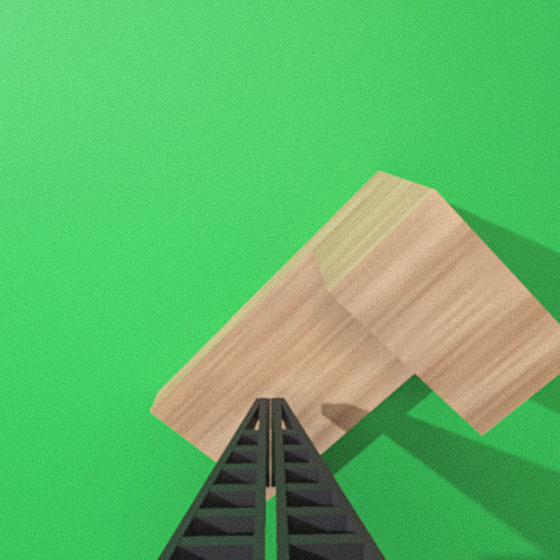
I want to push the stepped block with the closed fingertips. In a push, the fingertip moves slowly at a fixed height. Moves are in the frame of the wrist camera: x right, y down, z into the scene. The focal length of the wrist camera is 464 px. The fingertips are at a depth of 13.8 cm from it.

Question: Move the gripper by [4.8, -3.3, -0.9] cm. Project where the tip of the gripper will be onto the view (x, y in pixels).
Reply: [444, 291]

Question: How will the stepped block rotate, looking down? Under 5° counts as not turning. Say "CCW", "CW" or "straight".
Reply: straight
